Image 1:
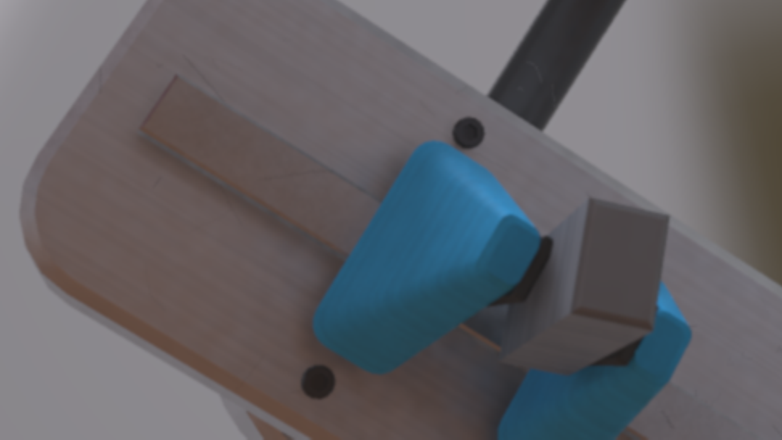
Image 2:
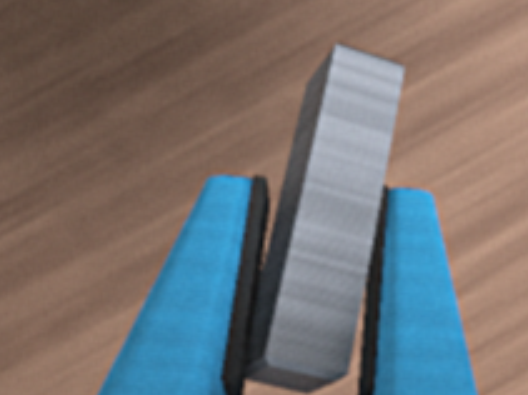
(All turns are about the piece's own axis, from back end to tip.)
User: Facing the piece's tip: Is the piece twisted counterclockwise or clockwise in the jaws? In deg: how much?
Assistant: Counterclockwise, 18°
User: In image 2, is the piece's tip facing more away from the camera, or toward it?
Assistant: Away
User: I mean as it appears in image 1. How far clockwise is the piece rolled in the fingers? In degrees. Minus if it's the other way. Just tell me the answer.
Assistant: -18
